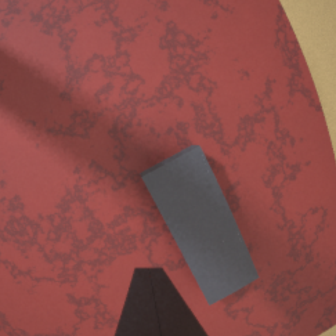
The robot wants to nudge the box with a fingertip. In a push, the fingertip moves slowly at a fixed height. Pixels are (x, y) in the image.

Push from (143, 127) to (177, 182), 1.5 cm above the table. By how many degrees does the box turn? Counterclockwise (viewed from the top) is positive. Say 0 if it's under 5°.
0
